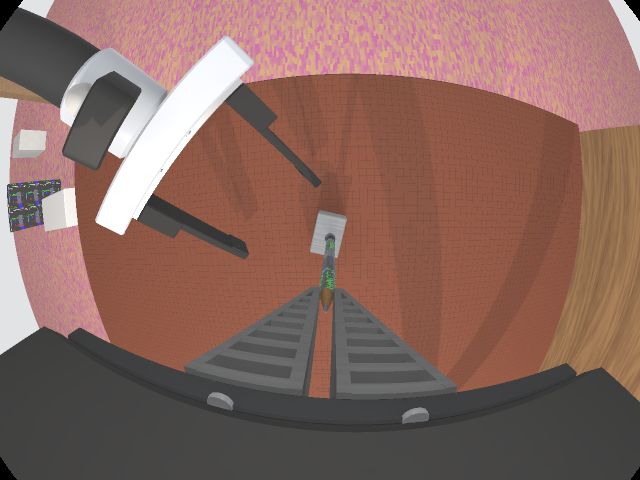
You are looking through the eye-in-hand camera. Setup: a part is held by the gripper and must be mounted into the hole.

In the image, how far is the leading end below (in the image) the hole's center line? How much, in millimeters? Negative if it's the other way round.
0.1

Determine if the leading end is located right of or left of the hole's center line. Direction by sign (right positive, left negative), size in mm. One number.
0.8
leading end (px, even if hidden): [330, 239]
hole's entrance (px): [330, 238]
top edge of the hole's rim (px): [330, 233]
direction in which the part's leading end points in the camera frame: [0.04, -0.22, 0.97]
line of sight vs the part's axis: 12 degrees

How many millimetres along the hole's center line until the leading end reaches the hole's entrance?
Unclear when looking along the axis: about 0 to 14 mm. A side view would settle it.
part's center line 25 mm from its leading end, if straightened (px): [330, 244]
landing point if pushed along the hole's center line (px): [330, 238]
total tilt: 0 degrees
